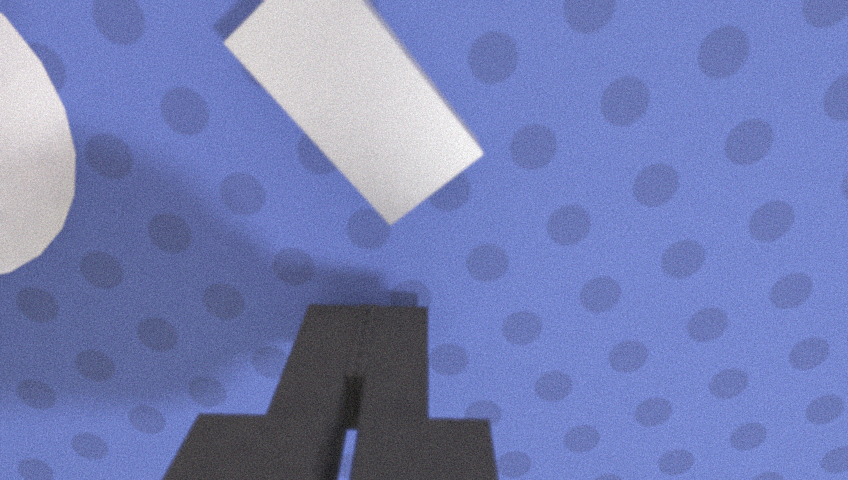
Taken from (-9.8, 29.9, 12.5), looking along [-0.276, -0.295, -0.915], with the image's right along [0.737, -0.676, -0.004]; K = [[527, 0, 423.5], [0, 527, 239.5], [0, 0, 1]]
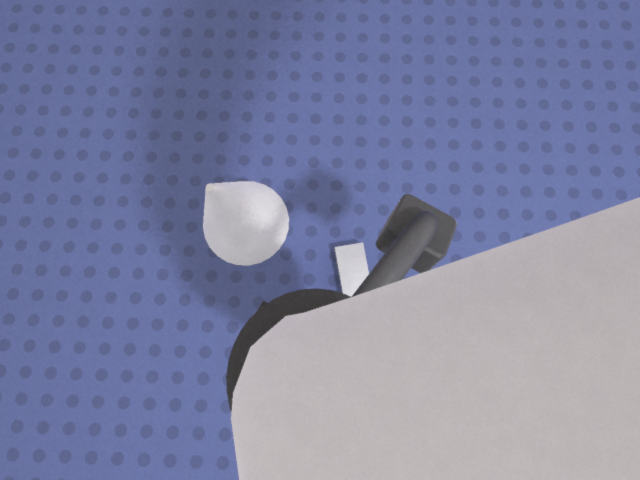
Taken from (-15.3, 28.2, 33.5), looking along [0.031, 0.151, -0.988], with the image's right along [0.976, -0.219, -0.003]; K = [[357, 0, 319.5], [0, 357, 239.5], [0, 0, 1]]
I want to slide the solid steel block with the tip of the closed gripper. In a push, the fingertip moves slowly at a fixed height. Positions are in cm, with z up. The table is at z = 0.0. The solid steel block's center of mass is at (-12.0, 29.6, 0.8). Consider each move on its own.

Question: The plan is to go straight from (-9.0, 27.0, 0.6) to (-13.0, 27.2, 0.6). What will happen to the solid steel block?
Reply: It slides, and turns clockwise by about 60° (seen from above).

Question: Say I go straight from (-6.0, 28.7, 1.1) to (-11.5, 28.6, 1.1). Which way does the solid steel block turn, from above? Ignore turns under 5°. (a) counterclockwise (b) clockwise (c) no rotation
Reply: b

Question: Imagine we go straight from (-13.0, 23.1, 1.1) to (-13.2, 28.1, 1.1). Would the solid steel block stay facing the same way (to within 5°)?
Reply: No.

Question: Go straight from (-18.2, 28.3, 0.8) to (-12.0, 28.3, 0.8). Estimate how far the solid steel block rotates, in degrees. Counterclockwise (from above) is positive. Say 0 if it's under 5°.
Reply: 49

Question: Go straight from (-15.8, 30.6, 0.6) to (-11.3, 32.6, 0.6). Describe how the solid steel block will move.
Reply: It slides, and turns clockwise by about 50° (seen from above).
